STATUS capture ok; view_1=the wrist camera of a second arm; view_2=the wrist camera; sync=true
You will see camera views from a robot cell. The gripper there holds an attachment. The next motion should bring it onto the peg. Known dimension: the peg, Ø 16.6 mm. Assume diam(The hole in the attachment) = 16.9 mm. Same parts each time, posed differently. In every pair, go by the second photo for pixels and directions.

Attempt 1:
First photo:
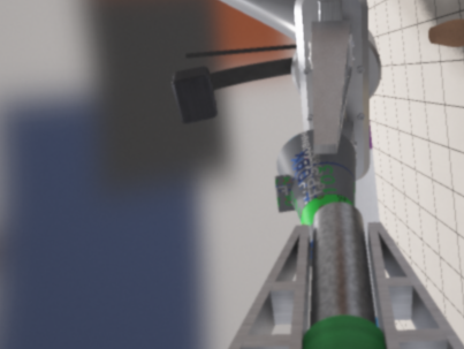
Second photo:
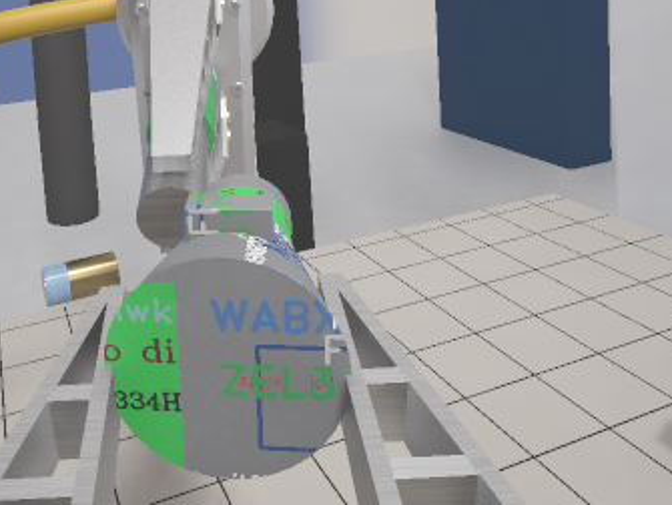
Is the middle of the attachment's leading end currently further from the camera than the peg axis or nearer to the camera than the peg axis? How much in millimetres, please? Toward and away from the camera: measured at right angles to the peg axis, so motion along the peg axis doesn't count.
3 mm nearer
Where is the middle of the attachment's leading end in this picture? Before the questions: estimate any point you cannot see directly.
(243, 218)
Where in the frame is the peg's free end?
(171, 217)
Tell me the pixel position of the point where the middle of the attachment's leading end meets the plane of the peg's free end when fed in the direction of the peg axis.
(242, 210)

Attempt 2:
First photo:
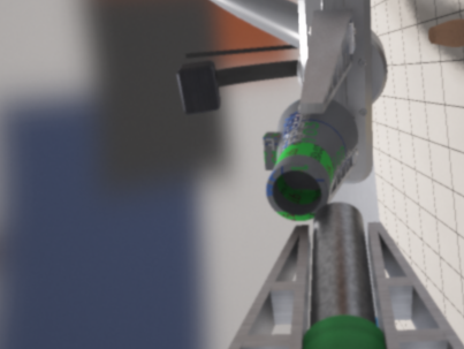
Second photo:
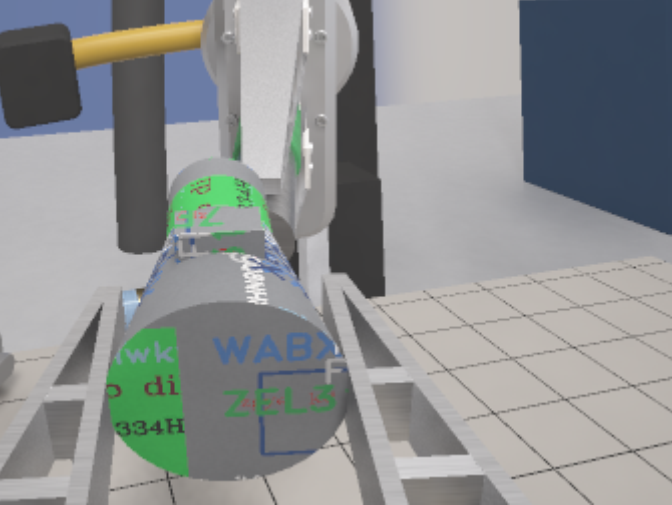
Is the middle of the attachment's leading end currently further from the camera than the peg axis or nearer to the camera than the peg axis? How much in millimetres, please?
12 mm nearer
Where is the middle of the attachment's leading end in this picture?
(216, 197)
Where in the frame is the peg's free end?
(259, 240)
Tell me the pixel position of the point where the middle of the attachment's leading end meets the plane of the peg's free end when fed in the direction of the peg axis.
(219, 187)

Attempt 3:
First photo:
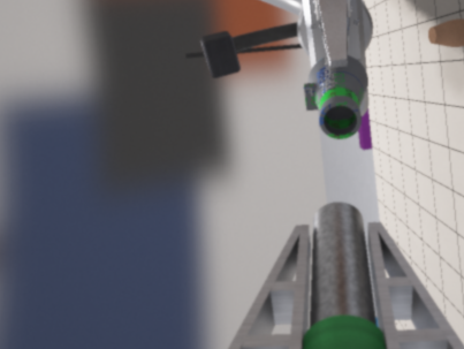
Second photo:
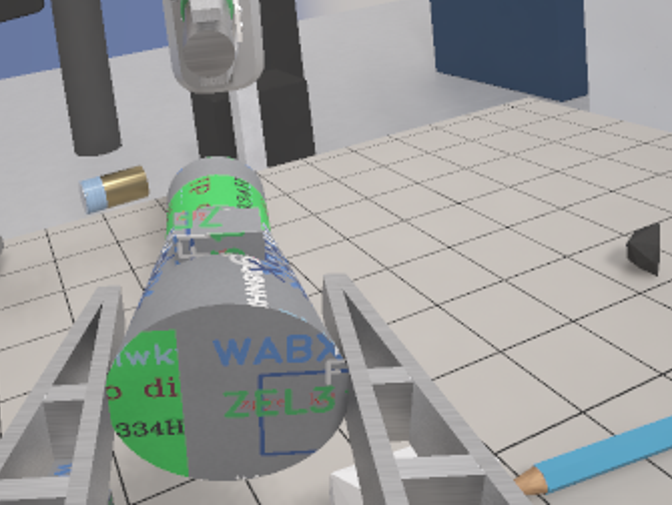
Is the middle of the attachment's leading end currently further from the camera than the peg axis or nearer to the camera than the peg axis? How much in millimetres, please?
3 mm further
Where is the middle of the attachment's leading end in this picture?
(216, 196)
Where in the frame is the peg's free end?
(209, 54)
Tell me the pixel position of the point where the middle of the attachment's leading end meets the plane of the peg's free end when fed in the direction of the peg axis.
(209, 63)
